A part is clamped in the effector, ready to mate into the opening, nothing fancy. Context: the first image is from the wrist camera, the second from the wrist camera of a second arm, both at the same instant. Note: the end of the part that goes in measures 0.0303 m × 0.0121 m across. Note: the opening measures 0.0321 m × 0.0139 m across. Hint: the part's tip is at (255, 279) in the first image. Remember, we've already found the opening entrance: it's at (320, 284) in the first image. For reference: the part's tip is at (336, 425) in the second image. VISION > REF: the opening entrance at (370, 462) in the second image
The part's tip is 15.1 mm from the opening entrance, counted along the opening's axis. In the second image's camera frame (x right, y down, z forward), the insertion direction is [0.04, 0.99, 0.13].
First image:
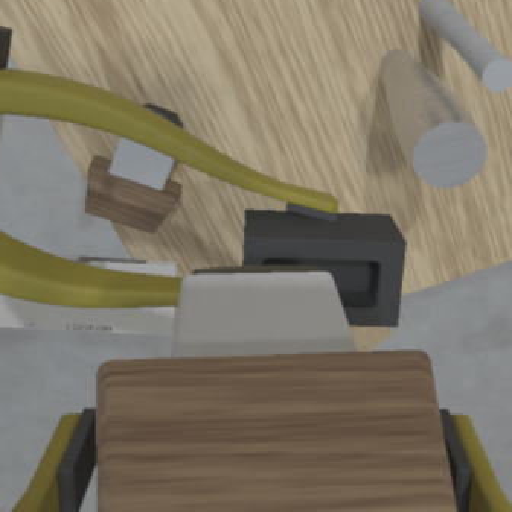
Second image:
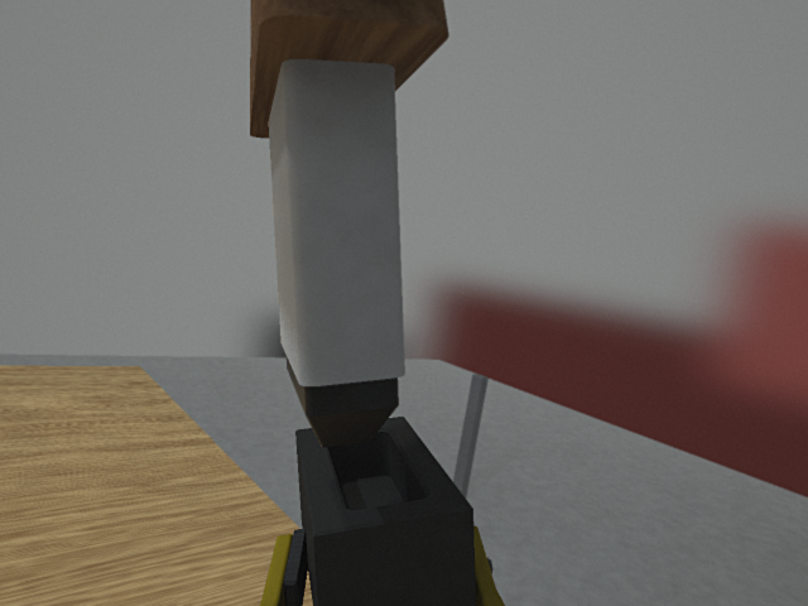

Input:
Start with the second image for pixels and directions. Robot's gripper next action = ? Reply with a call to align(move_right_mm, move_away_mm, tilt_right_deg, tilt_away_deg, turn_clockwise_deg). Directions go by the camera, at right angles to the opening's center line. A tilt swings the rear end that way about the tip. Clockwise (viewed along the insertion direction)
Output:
align(5.4, 19.0, 0, -2, 2)

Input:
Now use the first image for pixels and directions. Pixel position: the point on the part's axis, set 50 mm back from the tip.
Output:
(267, 408)

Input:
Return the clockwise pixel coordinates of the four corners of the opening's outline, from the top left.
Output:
(262, 258), (380, 262), (376, 309), (260, 305)

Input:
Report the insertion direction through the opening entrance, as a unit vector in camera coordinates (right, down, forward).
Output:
[-0.05, -0.23, 0.97]

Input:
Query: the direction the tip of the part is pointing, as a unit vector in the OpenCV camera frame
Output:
[-0.09, -0.24, 0.97]

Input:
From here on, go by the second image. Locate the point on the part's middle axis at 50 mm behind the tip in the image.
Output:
(320, 89)

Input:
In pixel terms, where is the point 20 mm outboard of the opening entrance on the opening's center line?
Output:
(365, 361)

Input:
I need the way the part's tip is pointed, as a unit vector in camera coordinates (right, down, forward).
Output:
[0.04, 0.99, 0.09]

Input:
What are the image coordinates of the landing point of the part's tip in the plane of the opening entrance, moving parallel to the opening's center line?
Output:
(341, 517)

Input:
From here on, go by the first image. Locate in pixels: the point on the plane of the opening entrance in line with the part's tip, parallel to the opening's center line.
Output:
(255, 254)
